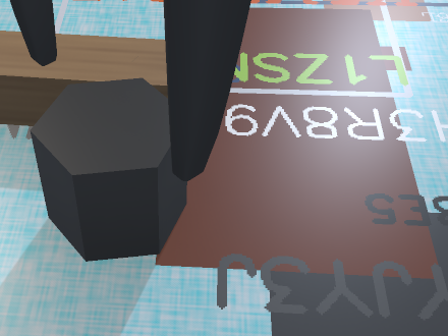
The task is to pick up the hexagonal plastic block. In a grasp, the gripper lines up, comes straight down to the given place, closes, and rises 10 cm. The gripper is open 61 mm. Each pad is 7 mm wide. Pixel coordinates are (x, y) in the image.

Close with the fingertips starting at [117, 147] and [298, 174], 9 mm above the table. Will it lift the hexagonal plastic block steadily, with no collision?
No.
